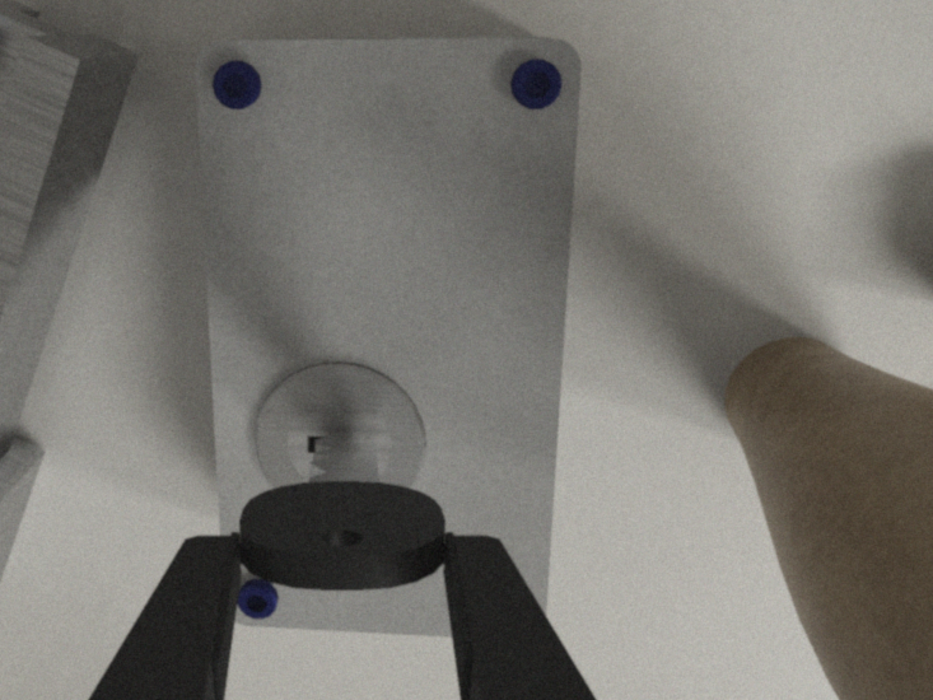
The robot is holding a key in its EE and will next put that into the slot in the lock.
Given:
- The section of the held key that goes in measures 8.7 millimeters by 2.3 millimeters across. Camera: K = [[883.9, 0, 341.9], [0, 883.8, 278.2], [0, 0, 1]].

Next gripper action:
Swing the key's rear end 3° left and 11° to the far side, pivoting on its tip. Shift the key 1 mm to the far side. Then push it straight in.

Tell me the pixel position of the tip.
x=342, y=442

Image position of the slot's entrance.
x=339, y=445

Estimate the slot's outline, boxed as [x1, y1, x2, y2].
[307, 435, 371, 455]

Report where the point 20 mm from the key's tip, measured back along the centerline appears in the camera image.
x=342, y=489

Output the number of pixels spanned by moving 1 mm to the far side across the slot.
6.4

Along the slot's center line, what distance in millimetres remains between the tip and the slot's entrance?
0 mm

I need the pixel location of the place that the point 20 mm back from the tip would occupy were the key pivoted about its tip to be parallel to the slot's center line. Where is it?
x=326, y=518

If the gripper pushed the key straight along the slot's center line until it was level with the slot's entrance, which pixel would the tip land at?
x=342, y=440

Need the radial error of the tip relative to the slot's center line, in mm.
1
